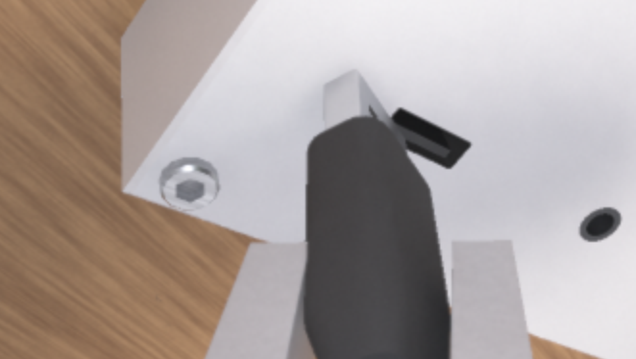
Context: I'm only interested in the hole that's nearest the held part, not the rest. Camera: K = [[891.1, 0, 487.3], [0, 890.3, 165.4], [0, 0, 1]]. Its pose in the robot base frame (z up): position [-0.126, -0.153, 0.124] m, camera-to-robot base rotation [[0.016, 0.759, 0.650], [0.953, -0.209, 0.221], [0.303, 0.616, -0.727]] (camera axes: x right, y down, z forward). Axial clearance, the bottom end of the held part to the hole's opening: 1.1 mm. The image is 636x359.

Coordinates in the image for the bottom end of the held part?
[365, 112]
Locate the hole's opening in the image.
[425, 139]
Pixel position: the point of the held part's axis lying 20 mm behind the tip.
[374, 218]
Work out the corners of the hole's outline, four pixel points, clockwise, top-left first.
[399, 106], [473, 143], [450, 170], [375, 135]
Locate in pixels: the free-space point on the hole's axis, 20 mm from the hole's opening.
[471, 246]
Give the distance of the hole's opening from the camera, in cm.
11.4 cm
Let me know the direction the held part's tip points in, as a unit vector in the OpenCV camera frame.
[-0.15, -0.59, 0.79]
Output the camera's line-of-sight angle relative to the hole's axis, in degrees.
40°
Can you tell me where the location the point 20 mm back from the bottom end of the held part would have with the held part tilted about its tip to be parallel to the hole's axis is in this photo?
[405, 222]
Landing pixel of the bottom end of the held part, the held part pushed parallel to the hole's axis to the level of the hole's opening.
[363, 107]
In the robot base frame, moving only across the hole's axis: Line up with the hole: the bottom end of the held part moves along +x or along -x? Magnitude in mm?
+x, 7 mm
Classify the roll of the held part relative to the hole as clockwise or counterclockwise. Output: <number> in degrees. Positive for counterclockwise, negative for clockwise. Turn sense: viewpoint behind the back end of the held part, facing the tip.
-24
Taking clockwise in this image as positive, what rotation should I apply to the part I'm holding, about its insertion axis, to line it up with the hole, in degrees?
-24°
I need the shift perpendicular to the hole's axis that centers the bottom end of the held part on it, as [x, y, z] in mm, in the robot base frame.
[6.9, 7.3, 0.0]
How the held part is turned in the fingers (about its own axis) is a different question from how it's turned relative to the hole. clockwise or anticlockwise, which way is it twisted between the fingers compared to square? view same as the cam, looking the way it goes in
anticlockwise
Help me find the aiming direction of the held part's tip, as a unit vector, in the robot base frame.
[0.07, 0.15, -0.99]
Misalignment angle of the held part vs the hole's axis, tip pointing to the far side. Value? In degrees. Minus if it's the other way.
6
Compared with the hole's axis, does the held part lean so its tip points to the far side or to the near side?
far side
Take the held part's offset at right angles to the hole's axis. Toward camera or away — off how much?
8 mm toward the camera.
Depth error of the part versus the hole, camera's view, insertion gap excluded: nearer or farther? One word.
nearer
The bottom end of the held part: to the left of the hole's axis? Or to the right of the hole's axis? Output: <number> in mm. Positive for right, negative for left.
-6
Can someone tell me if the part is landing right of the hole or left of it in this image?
It's landing left of it.
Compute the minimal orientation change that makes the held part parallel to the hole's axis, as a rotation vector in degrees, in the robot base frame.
[-9, 4, 0]
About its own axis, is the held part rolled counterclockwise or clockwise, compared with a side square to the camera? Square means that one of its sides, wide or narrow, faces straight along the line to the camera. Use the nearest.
counterclockwise
